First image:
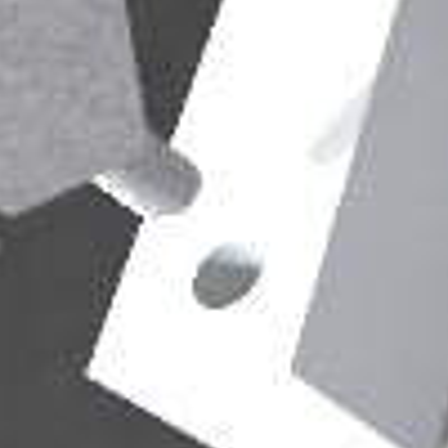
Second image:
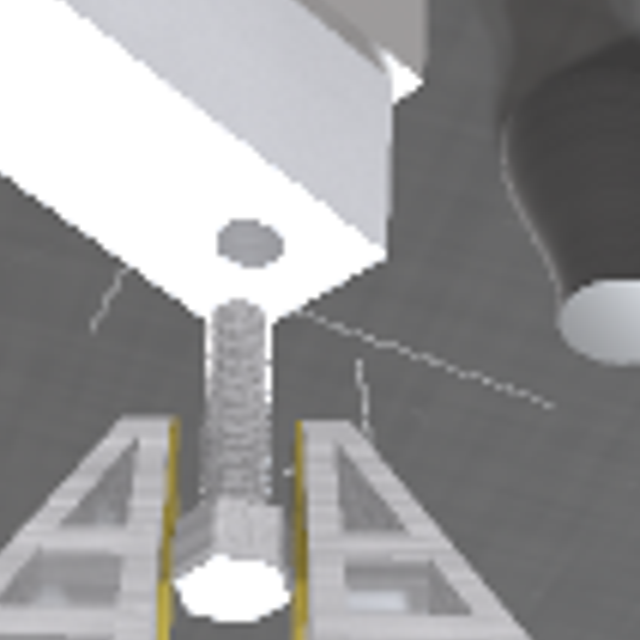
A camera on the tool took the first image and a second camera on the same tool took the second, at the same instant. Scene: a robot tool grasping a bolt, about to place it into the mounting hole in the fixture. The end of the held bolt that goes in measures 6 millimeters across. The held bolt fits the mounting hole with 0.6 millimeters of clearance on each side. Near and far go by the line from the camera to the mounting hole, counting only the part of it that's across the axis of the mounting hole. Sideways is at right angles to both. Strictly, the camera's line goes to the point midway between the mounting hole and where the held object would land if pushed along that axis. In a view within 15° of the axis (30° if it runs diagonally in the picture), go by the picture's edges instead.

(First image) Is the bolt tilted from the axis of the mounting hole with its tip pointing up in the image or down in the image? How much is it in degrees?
up, 1 deg
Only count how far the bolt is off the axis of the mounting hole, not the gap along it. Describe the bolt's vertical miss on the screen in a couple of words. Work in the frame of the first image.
Too far up
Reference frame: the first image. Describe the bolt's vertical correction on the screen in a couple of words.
Move it down
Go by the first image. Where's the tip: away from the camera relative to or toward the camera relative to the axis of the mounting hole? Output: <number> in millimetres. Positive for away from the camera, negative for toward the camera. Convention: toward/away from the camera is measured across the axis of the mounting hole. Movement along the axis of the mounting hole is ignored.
-1
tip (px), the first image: (171, 192)
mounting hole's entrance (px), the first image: (228, 273)
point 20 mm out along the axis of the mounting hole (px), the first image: (59, 145)
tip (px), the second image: (239, 317)
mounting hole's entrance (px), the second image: (249, 243)
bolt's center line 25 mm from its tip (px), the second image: (233, 582)
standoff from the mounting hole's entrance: 11 mm
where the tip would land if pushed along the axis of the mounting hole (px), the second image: (250, 226)
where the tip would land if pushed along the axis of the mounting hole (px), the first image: (251, 255)
